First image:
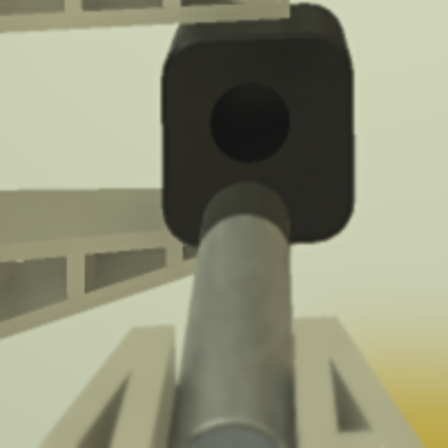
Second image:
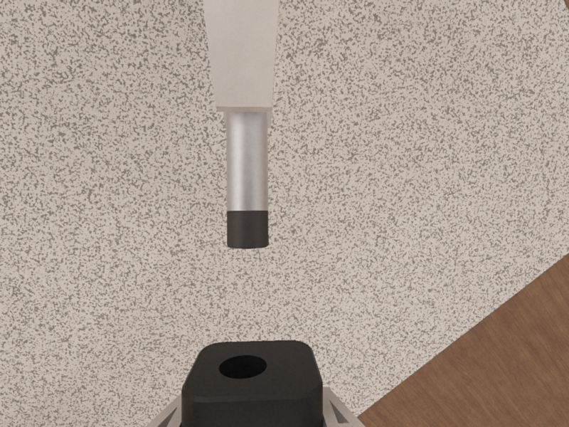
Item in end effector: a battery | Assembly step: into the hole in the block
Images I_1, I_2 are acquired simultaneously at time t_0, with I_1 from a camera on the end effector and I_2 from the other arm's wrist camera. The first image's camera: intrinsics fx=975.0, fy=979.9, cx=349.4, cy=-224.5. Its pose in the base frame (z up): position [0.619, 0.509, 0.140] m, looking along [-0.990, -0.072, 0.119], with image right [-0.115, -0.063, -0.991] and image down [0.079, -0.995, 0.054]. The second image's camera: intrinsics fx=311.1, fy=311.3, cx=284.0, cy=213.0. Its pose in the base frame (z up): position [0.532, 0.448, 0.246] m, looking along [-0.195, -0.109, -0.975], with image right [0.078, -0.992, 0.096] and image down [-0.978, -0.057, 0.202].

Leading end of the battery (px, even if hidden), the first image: [246, 224]
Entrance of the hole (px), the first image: [250, 123]
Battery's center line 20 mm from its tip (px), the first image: [240, 315]
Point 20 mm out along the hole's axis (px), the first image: [246, 177]
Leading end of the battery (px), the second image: [248, 247]
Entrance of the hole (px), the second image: [243, 366]
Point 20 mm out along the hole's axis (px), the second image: [242, 287]
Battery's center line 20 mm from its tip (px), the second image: [247, 168]
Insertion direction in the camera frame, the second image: [0.01, 1.00, 0.01]
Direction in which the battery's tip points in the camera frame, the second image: [0.01, 1.00, 0.01]
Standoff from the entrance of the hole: 30 mm
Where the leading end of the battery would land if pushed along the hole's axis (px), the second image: [249, 365]
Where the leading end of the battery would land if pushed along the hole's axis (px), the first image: [251, 132]

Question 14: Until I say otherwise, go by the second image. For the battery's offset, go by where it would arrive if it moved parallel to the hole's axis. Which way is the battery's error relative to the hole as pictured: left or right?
Right

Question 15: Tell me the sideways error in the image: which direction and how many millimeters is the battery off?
Right, 1 mm

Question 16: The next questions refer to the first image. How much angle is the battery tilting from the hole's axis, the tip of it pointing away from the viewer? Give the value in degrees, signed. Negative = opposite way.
0.0

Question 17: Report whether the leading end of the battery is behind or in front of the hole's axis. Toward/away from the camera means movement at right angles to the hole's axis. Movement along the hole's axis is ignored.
Behind
